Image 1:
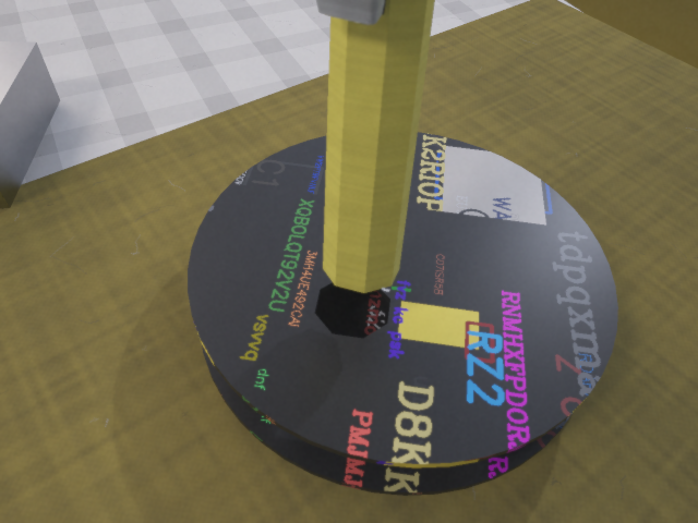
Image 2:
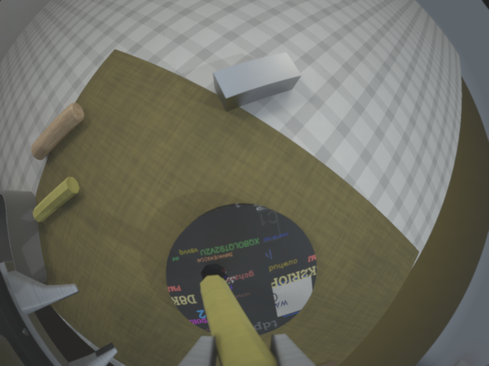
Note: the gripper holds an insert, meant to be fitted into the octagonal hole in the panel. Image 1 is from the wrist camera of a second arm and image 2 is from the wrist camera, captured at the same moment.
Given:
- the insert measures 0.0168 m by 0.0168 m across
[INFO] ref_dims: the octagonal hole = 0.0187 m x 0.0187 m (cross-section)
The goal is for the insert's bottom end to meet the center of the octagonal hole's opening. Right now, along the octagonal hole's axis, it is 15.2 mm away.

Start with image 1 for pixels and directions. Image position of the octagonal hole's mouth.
(353, 305)
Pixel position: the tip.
(361, 268)
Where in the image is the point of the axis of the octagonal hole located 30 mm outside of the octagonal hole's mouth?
(359, 224)
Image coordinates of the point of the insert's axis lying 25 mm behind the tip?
(369, 173)
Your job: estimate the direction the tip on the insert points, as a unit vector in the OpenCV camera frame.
[-0.05, 0.80, 0.60]
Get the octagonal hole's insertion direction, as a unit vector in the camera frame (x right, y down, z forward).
[-0.04, 0.64, 0.76]
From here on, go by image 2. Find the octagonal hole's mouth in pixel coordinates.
(214, 275)
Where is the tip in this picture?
(213, 286)
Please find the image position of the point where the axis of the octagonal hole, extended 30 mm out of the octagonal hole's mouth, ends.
(211, 297)
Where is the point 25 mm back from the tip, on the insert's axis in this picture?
(220, 305)
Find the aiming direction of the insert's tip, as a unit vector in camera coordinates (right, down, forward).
[-0.29, 0.07, 0.96]
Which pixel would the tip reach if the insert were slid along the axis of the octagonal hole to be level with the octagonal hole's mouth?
(214, 276)
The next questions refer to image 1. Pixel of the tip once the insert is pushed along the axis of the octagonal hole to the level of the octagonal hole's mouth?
(357, 306)
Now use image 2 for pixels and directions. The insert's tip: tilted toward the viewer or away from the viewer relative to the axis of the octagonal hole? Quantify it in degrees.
away, 6 deg
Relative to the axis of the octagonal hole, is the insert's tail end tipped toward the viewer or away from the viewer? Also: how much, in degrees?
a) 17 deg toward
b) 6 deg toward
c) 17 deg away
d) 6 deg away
b
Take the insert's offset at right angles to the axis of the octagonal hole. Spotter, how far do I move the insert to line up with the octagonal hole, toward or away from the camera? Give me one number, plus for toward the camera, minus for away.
+1.2 mm
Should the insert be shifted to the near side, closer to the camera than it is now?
Yes
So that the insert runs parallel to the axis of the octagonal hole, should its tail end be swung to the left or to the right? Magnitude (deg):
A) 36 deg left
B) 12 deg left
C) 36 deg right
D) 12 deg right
B
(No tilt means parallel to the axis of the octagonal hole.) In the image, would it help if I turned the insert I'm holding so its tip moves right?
Yes
